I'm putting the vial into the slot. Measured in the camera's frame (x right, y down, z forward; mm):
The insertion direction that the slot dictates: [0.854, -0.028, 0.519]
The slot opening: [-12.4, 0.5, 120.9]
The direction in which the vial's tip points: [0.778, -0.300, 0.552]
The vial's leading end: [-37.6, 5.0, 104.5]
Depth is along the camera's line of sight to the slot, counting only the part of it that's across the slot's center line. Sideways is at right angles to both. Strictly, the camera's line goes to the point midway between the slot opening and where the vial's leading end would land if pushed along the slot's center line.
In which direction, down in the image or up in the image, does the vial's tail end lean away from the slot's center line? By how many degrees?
down, 16 degrees
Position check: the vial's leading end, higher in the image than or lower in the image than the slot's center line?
lower
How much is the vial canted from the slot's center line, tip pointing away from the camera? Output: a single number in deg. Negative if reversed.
3
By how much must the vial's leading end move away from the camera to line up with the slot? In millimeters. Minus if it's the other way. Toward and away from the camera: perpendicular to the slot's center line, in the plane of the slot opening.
0.9
